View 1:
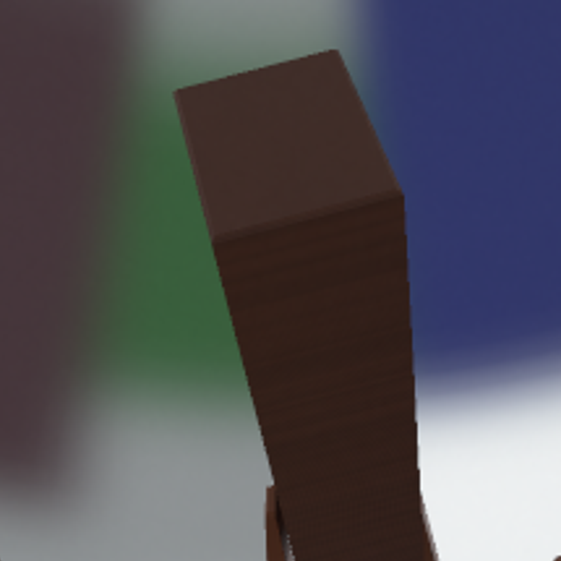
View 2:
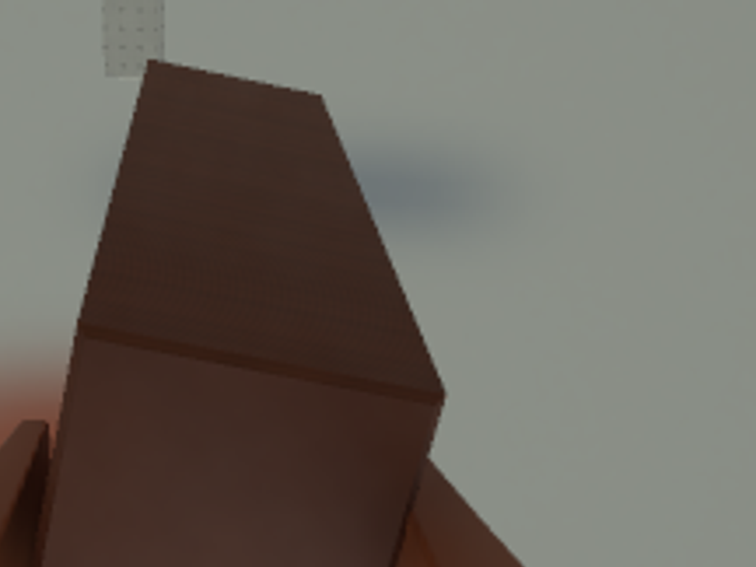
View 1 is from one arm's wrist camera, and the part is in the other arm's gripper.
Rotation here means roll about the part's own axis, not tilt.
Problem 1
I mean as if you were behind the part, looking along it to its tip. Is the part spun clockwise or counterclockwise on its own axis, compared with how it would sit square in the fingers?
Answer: clockwise
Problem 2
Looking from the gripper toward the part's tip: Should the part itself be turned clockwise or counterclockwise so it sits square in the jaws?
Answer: counterclockwise
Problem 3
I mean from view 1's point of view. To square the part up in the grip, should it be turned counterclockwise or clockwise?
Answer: clockwise
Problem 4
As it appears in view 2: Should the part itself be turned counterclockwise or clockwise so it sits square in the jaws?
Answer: counterclockwise
